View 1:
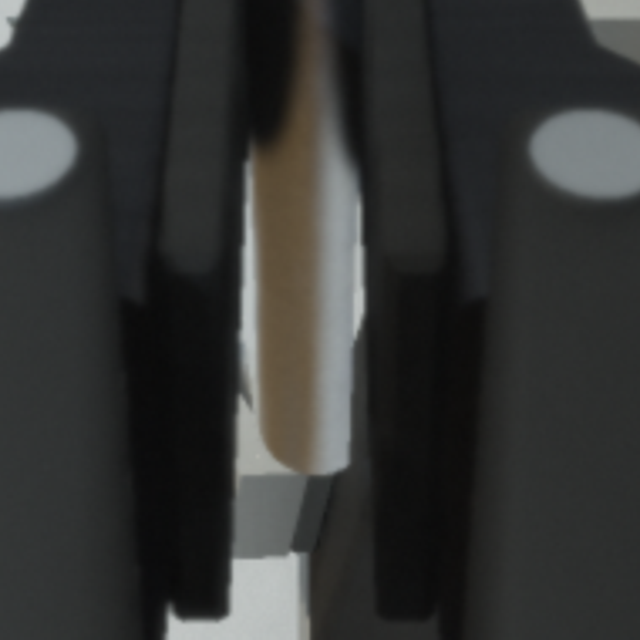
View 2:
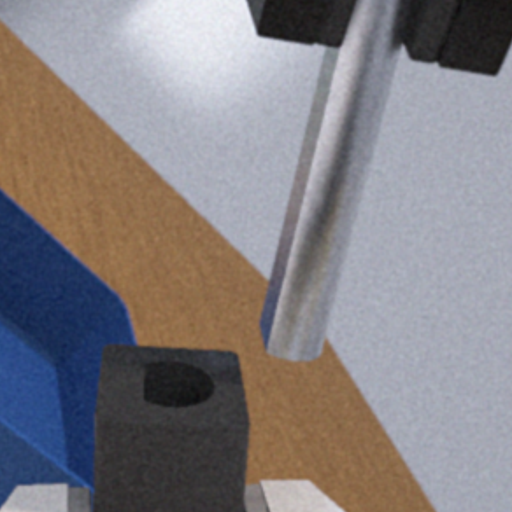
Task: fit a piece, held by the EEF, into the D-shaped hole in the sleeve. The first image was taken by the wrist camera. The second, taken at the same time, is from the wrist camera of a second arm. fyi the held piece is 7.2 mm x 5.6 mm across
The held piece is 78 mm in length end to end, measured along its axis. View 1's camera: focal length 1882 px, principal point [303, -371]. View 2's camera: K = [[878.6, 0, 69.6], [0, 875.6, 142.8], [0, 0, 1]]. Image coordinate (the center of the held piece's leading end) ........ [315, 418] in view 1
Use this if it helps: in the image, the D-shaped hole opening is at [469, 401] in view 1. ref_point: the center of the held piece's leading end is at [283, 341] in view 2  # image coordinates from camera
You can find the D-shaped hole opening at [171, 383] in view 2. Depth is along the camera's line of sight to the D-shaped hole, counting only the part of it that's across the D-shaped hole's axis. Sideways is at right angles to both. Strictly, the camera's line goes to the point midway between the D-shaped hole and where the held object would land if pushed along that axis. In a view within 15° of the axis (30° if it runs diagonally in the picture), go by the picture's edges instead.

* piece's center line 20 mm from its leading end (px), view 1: [316, 245]
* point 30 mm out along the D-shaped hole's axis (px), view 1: [576, 132]
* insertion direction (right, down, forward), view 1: [-0.14, 0.76, 0.64]
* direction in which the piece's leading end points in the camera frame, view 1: [0.00, 0.76, 0.65]
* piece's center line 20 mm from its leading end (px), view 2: [332, 145]
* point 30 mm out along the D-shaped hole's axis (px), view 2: [185, 73]
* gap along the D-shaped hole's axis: 3.1 mm
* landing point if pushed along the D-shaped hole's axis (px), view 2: [281, 370]
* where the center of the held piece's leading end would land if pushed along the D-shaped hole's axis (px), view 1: [307, 442]

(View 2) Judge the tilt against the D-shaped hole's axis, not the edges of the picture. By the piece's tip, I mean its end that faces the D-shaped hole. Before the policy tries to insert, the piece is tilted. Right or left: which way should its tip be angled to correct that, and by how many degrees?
Right, 8 degrees

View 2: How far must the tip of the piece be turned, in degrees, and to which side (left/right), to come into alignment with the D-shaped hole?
8 degrees, right

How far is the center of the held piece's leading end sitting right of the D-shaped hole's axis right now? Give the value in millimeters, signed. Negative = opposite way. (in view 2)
10.3

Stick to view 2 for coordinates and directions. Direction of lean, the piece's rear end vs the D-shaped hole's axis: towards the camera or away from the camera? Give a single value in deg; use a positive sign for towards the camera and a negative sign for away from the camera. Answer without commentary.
-2

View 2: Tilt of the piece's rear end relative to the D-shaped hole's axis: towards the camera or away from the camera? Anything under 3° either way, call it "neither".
neither

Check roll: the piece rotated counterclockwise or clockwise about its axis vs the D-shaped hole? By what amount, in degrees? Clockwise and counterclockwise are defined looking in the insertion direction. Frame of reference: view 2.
0°

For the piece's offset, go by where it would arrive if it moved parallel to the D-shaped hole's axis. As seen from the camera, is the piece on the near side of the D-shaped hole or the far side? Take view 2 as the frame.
far

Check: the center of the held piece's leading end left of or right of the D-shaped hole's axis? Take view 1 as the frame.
left

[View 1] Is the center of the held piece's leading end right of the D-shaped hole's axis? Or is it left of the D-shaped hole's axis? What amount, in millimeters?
8.8 mm left
